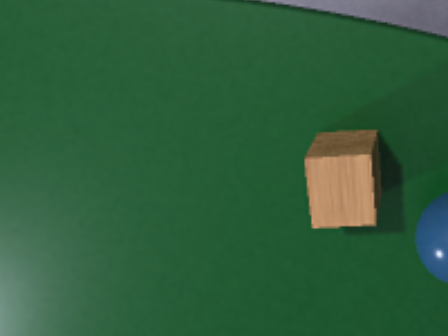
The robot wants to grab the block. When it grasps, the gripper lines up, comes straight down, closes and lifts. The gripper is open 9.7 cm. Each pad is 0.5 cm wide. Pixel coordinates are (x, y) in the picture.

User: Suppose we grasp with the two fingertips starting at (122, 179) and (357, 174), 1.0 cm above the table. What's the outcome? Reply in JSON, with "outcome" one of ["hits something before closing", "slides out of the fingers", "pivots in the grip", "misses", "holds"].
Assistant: {"outcome": "hits something before closing"}
